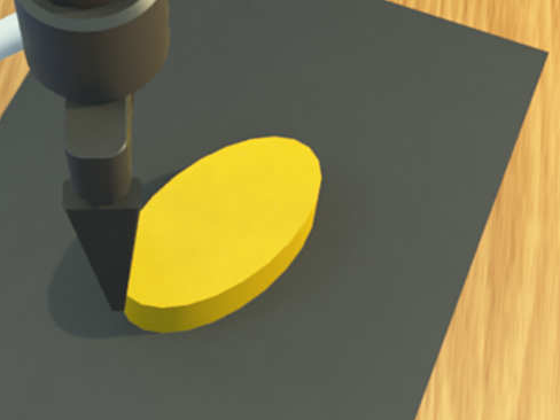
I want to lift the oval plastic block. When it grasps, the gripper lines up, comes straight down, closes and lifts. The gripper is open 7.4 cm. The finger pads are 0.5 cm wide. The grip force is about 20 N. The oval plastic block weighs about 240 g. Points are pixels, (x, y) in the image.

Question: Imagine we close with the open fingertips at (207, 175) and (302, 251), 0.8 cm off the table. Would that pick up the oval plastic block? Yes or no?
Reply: Yes
